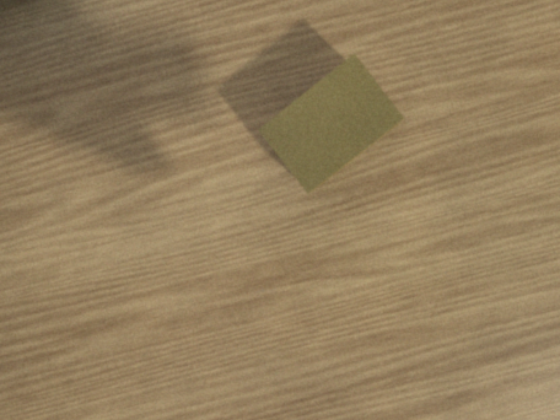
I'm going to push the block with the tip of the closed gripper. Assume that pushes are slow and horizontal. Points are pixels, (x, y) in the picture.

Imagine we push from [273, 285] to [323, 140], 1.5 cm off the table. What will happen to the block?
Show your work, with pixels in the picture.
In the picture, it goes mostly up.
The center of mass is at [331, 127].
The push's line passes through the center of mass.
Pushing up, through the center of mass, slides it with almost no turn.
Answer: It slides along with almost no turn.
